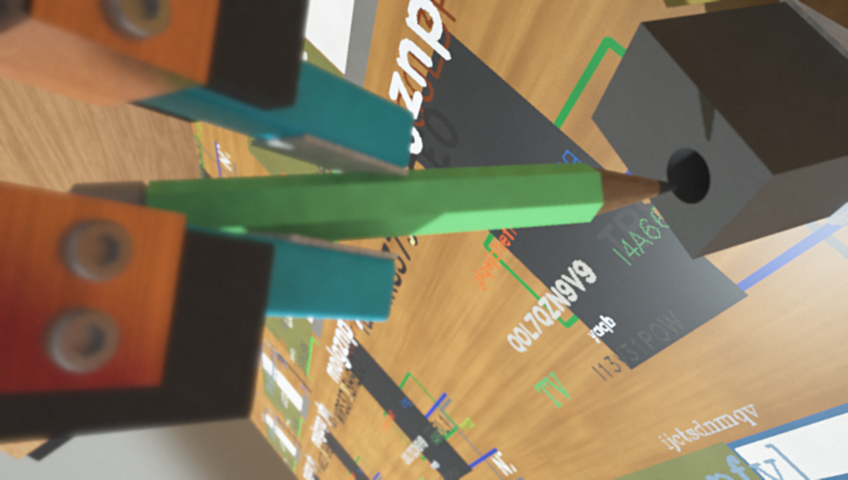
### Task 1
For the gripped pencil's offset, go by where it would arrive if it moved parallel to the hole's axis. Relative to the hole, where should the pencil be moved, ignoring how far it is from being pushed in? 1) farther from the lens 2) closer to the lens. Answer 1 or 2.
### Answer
1
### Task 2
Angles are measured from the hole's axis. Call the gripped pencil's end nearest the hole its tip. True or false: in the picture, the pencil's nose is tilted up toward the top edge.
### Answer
False
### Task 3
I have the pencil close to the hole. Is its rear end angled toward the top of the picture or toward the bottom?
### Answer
Top
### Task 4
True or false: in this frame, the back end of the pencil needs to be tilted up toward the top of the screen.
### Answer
False
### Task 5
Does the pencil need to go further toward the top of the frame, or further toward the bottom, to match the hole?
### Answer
Further toward the top
